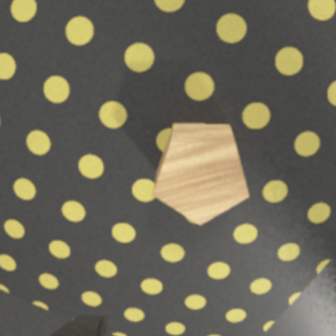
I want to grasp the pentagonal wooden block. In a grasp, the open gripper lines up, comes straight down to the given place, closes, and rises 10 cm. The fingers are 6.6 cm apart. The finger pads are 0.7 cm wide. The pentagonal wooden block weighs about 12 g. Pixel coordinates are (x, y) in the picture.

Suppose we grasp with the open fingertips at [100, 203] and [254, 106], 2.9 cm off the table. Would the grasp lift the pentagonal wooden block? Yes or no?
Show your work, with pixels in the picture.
Way in: clear.
Between the pads: nothing. They close 0.8 cm short of it.
Answer: No
